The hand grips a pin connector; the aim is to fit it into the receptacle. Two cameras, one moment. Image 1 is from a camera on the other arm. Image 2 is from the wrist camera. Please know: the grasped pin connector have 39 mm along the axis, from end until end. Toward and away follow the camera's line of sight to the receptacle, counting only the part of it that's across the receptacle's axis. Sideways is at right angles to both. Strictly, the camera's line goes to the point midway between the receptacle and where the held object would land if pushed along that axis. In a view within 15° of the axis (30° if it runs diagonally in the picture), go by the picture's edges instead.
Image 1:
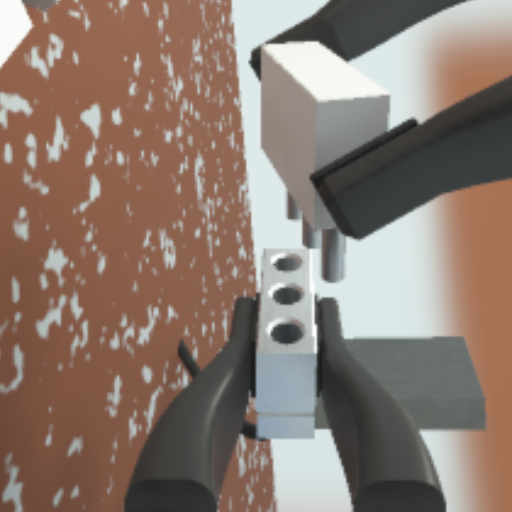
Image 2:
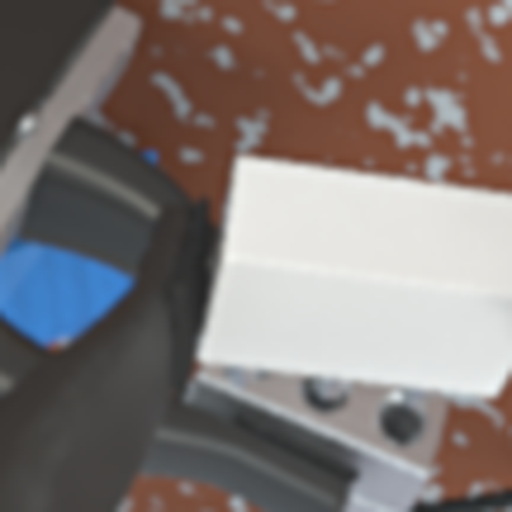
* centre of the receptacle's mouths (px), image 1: (286, 293)
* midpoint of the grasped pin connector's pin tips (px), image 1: (312, 243)
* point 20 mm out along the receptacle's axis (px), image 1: (287, 214)
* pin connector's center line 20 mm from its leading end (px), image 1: (314, 158)
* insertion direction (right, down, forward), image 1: [-0.01, 0.93, 0.37]
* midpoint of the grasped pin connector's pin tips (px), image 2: (329, 381)
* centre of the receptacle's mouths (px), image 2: (325, 386)
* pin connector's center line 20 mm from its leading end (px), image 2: (358, 309)
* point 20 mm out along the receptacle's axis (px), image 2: (352, 321)
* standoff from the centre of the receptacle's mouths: 13 mm
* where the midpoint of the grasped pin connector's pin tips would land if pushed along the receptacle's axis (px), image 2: (312, 422)
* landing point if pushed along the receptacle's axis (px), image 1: (311, 293)
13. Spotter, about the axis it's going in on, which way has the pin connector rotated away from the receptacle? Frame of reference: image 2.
Counterclockwise
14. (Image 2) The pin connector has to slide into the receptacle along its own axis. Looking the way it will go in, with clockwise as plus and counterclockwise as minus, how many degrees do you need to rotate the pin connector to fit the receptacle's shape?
+17°
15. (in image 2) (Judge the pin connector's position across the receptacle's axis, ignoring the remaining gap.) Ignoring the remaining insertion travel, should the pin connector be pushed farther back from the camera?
Yes.
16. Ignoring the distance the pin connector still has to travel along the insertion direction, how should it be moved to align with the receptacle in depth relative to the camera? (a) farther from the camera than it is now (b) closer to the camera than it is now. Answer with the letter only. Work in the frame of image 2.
a
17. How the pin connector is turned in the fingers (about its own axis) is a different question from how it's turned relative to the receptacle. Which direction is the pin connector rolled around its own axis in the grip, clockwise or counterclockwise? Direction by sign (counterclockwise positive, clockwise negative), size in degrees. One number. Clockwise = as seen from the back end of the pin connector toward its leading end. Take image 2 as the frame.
-1
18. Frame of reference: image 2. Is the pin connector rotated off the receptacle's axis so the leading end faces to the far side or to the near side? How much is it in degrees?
0 deg
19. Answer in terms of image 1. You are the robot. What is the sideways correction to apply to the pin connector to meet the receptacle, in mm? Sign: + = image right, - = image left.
-6 mm
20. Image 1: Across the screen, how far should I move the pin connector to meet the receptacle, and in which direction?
6 mm to the left
